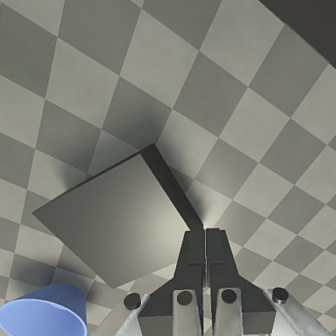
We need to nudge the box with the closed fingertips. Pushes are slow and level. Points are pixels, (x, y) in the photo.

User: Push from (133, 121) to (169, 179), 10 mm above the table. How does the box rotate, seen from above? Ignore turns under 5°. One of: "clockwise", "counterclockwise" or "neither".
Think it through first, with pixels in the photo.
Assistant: In the photo, it goes mostly down.
The center of mass is at (132, 219). Projected to the push's height, it's at (136, 212).
The push's line passes right of the center of mass.
Pushing down, right of the center of mass, turns it clockwise.
Answer: clockwise
